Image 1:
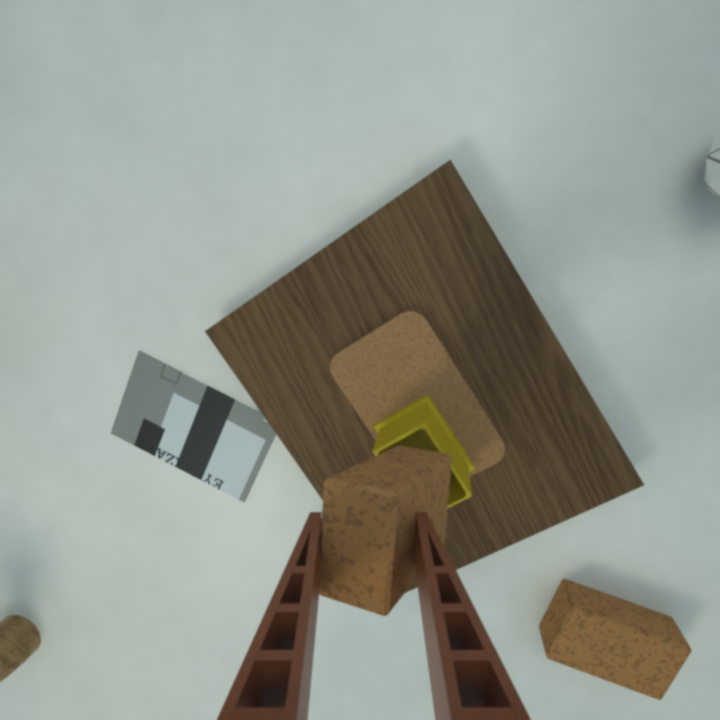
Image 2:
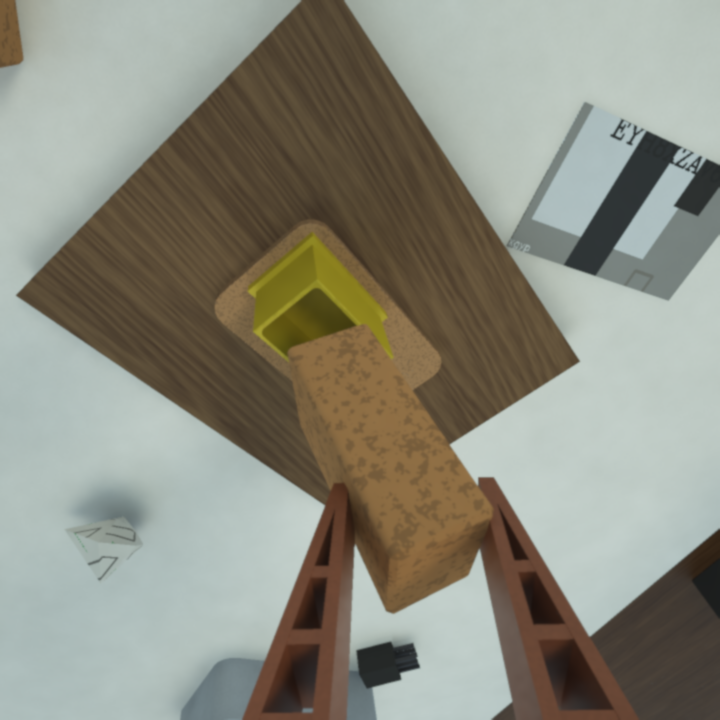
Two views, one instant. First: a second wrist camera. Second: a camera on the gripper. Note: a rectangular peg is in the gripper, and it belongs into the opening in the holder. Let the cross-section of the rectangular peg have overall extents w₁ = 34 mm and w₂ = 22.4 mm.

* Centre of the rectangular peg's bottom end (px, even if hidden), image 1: (420, 493)
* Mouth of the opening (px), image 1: (421, 474)
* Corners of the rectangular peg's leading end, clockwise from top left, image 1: (398, 447), (449, 456), (442, 540), (392, 528)
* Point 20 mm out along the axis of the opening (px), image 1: (419, 499)
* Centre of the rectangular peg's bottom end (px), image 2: (330, 375)
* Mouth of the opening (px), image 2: (326, 345)
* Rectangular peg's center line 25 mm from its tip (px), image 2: (368, 444)
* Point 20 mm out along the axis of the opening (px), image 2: (332, 385)
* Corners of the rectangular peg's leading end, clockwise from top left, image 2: (290, 347), (362, 323), (363, 398), (302, 421)
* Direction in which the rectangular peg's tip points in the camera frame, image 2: [-0.42, -0.66, 0.62]
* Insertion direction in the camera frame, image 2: [-0.13, -0.57, 0.81]
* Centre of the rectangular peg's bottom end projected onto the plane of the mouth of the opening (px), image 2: (326, 345)
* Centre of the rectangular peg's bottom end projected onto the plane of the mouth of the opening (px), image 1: (421, 474)
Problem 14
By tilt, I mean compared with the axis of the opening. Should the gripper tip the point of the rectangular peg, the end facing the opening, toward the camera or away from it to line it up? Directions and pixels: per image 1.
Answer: Toward the camera
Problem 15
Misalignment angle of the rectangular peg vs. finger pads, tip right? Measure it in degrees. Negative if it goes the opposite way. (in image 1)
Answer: +25
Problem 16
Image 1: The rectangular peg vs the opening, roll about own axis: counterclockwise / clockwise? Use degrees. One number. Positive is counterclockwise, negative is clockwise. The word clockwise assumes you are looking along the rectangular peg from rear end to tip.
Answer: -34
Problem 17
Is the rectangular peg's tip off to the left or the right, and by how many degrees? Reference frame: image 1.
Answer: The right, 17°
